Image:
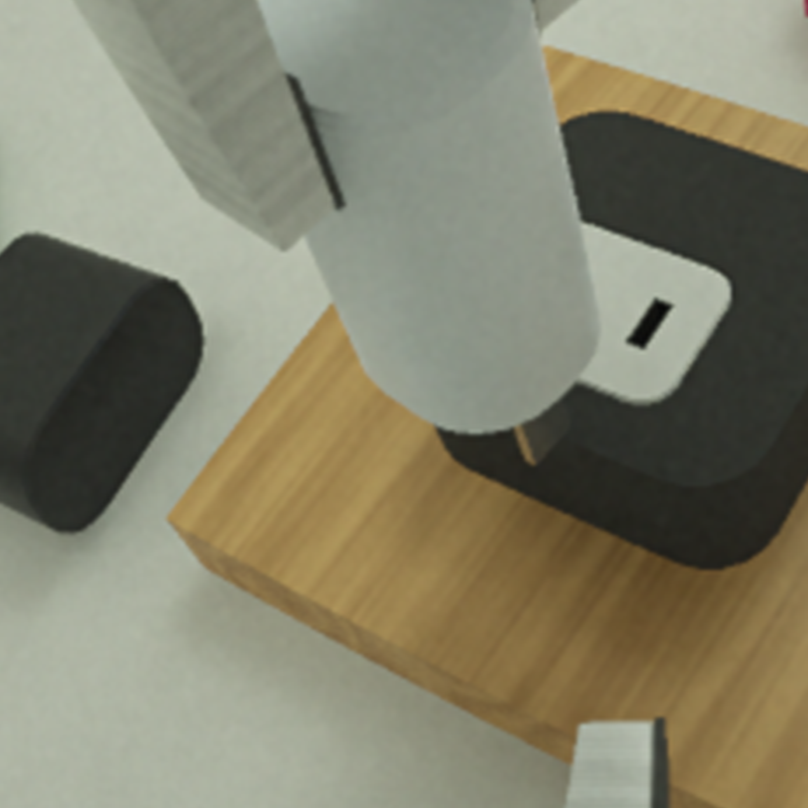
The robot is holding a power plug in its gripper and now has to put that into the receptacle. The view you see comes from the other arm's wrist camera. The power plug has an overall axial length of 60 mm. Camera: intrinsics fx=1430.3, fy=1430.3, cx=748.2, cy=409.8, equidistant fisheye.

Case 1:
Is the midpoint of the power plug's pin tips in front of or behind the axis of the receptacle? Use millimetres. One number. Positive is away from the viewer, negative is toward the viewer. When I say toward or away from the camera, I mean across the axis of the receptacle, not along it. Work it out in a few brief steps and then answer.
Tip at (508, 418), receptacle at (604, 306)
Gap along the axis ≈ 1.5 mm
Pushed straight in, it lands at (510, 425)
Its miss has a component of 89.1 px toward the viewer
Scale that way ≈ 6.72 px/mm
Offset = 89.1 / 6.72 = 13.3 mm
Answer: -13.3
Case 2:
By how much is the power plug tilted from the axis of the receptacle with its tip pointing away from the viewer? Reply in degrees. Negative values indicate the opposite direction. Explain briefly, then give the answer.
Tip at (508, 418)
50 mm back along its center line: (402, 106)
If it were straight, that would be at (402, 106)
The difference has a component of 0.0 px toward the viewer
At about 7.44 px/mm, that's 0.0 / 7.44 = 0.0 mm
Its top leans asin(0.0 / 50) = 0° that way
Answer: 0
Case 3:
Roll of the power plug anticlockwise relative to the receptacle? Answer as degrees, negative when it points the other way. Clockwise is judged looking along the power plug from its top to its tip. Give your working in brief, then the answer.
Across its tip, its midline runs from (490, 437) to (525, 399)
Matched to the receptacle, that would run from (493, 439) to (522, 397)
So it's rolled about 9° clockwise
Answer: -9
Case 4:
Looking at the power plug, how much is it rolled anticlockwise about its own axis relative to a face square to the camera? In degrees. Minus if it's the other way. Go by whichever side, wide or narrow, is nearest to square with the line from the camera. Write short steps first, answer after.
Across its tip, its midline runs from (490, 437) to (525, 399)
Square to the camera, that would run from (482, 427) to (533, 409)
So it's rolled about 32° anticlockwise
Answer: 32
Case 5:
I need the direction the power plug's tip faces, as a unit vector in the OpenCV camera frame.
[0.06, 0.55, 0.83]
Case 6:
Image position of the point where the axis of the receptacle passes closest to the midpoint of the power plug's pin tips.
(602, 298)
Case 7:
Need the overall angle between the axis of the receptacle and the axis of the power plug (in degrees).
0
